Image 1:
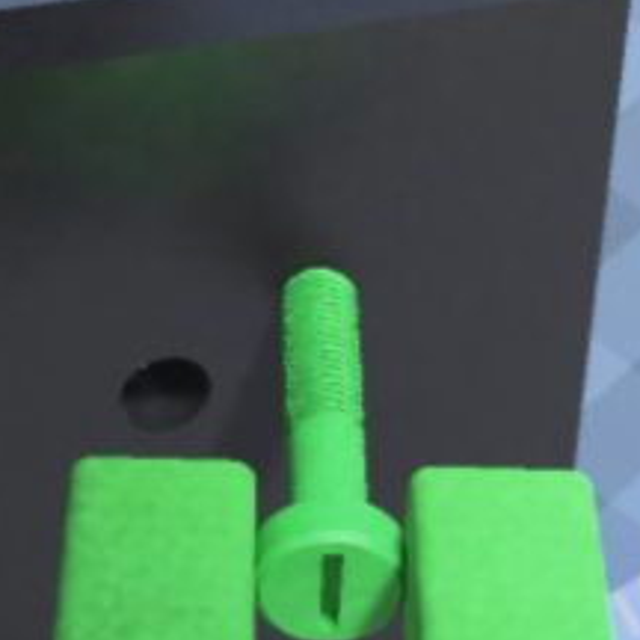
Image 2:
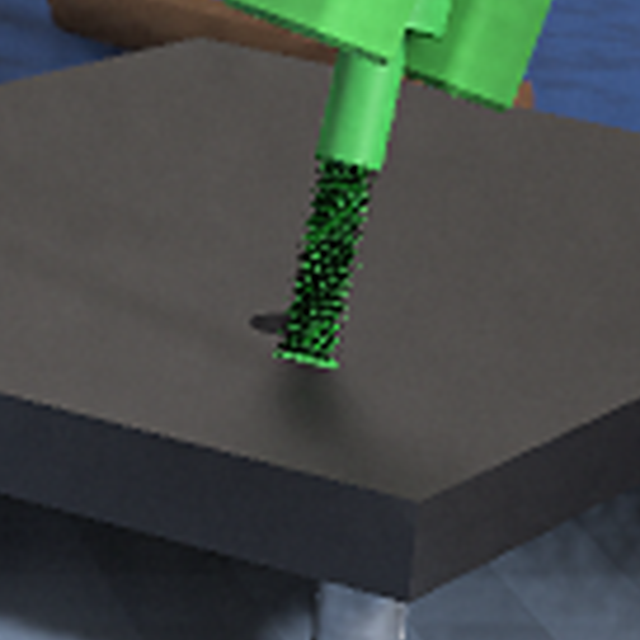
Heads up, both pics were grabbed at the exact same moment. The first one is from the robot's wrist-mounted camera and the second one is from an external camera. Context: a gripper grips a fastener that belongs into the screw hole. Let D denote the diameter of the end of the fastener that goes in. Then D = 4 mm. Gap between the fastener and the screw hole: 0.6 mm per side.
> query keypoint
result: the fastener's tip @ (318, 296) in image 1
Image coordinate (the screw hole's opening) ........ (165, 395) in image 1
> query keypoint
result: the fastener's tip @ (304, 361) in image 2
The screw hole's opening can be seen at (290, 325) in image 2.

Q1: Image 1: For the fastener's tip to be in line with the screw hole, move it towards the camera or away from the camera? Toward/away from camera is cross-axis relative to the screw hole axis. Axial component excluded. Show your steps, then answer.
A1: Image 1: leading end at (318, 296), screw hole at (165, 395)
Image 2: leading end at (304, 361), screw hole at (290, 325)
Let g be the gap along the axis, d the offset away from image 1's camera, and s the offset to the right in image 1
s ≈ 9.7 mm
In image 1 it looks -1.7 mm out along the axis: 0.67 g + 0.74 d - 0.03 s = -1.7
In image 2 it looks -2.0 mm out along the axis: 0.96 g + 0.04 d - 0.26 s = -2.0
Solving: g = 0.6 mm, d = -2.5 mm
=> Away
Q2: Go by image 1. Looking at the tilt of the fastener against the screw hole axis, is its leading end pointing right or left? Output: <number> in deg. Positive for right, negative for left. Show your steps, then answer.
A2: Leading end at (318, 296)
20 mm back along its center line: (329, 556)
If it were straight, that would be at (441, 540)
The difference has a component of 108.6 px left
At about 20.47 px/mm, that's 108.6 / 20.47 = 5.3 mm
Its back end leans asin(5.3 / 20) = 15° that way, so its leading end points right
=> 15
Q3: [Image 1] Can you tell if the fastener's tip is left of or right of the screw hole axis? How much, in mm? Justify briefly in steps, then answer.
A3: Leading end at (318, 296), screw hole at (165, 395)
Gap along the axis ≈ 0.6 mm
Pushed straight in, it lands at (315, 289)
Its miss has a component of 180.8 px right
Scale that way ≈ 18.57 px/mm
Offset = 180.8 / 18.57 = 9.7 mm
=> Right, 9.7 mm
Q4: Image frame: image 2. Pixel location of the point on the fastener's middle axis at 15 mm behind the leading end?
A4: (360, 107)
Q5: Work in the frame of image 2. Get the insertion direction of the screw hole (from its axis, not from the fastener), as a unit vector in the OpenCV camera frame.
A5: [-0.12, 0.96, 0.24]
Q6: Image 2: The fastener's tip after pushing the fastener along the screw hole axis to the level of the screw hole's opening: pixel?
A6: (303, 372)
